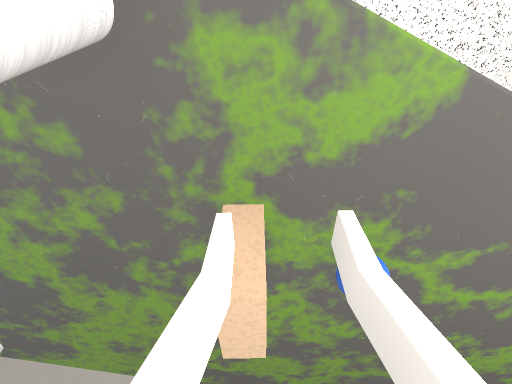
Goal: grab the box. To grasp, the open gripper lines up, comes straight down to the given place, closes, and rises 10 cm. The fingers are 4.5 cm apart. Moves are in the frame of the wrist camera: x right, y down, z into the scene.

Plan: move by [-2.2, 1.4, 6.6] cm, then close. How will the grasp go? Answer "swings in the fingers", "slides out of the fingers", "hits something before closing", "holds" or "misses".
holds

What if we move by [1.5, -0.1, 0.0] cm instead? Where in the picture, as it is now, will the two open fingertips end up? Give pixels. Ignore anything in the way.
[266, 227] and [367, 225]

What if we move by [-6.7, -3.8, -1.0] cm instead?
[69, 140] and [177, 138]

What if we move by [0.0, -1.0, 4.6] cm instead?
[239, 202] and [312, 201]

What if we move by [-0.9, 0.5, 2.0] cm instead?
[219, 233] and [306, 231]
